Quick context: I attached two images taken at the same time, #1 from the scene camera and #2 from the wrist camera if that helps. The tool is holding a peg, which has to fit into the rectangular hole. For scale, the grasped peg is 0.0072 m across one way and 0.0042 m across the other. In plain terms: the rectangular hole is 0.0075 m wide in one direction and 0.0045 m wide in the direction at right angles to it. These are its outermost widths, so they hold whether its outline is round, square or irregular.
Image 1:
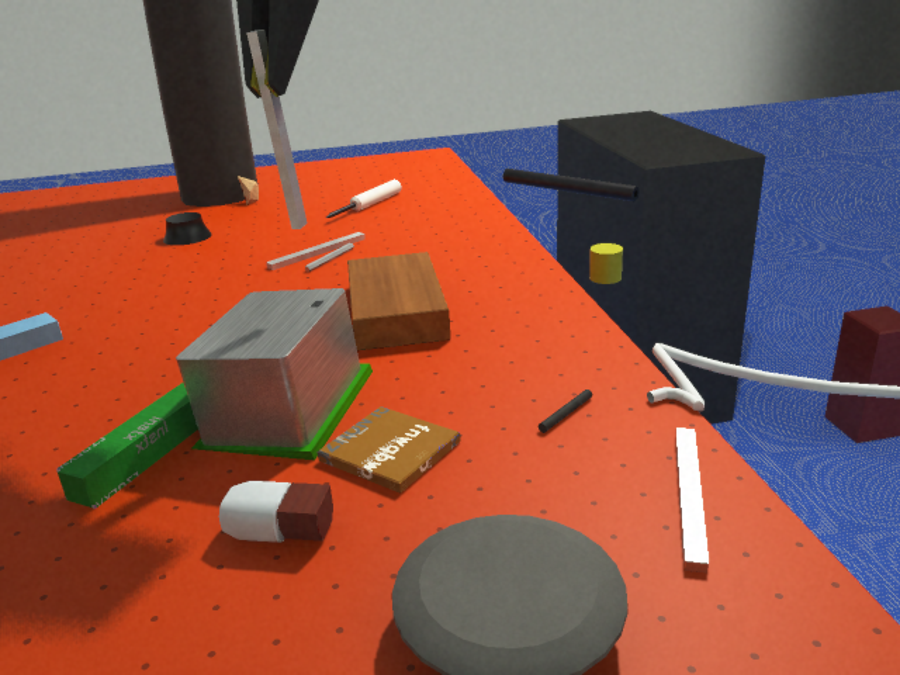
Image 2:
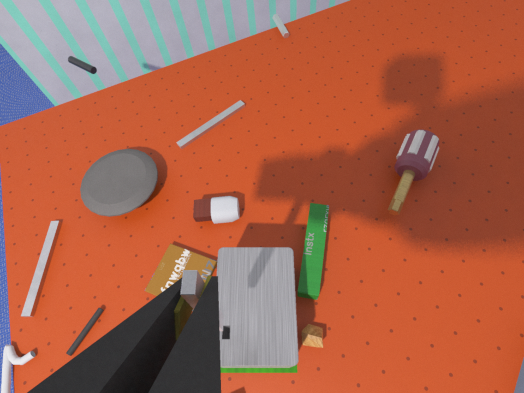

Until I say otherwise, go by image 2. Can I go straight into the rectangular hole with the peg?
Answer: Yes. It's lined up and straight, so guide it straight in.
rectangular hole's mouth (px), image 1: [316, 303]
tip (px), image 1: [299, 226]
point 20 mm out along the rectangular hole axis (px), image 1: [307, 261]
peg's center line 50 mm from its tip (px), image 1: [272, 107]
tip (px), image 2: [219, 323]
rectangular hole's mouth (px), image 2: [226, 332]
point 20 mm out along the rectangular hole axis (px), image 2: [222, 327]
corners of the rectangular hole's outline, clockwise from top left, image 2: [222, 325], [230, 325], [229, 339], [222, 339]
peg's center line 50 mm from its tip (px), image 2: [204, 302]
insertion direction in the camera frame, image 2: [0.00, 0.48, 0.88]
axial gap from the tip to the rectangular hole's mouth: 36.1 mm
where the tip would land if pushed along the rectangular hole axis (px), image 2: [226, 332]
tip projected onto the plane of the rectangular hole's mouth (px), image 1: [316, 303]
